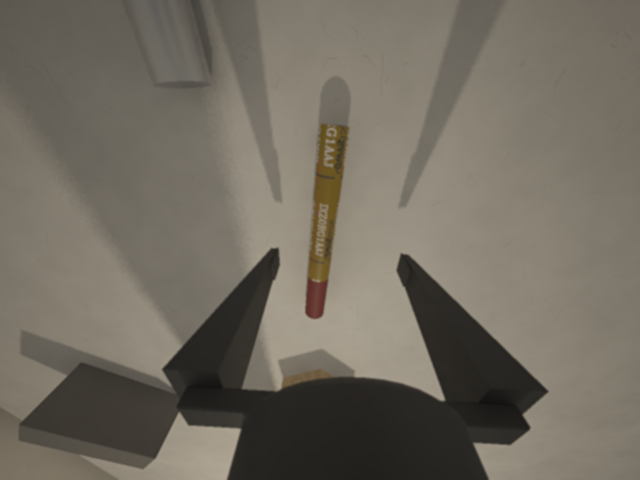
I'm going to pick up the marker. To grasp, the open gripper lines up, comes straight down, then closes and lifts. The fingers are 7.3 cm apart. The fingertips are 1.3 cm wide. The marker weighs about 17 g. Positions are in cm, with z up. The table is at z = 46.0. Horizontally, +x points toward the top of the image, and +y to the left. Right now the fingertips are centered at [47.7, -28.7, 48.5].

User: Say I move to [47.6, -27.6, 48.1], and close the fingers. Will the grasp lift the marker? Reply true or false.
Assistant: false

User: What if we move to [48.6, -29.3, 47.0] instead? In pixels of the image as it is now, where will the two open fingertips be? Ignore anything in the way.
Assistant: [293, 230] and [404, 235]
